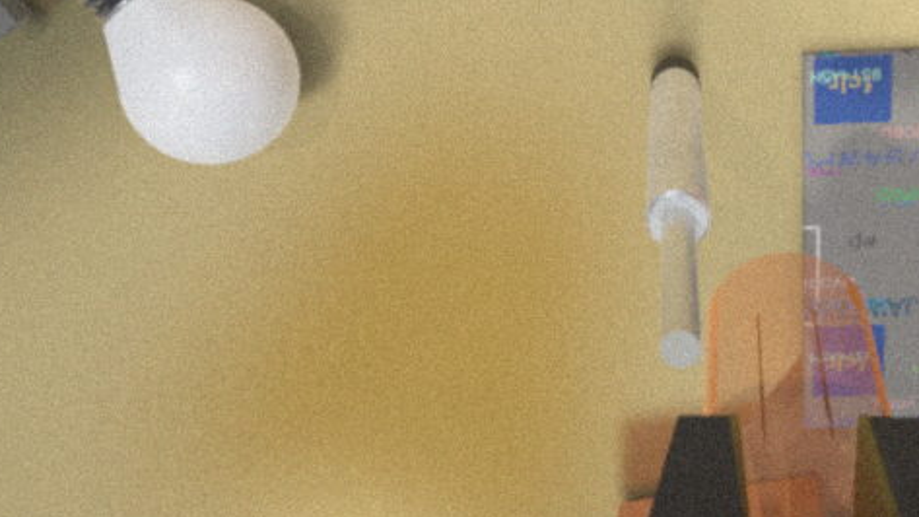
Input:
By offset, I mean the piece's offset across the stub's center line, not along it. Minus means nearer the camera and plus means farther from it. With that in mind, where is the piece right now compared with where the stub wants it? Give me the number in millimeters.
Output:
-18.6 mm

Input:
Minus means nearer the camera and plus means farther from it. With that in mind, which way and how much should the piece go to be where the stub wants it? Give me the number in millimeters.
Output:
+18.6 mm

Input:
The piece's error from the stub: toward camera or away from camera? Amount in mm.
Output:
Toward camera, 18.6 mm.

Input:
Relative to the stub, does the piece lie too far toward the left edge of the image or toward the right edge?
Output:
It lies too far toward the right edge.

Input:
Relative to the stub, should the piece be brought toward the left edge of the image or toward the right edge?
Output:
It should be brought toward the left edge.

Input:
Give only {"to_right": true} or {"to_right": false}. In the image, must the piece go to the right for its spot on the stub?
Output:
{"to_right": false}

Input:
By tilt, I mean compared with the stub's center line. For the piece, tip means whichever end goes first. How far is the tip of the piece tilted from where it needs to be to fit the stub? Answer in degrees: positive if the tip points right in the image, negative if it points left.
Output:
+3.0°

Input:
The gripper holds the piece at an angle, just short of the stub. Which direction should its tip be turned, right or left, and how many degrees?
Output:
Left, 3.0 degrees
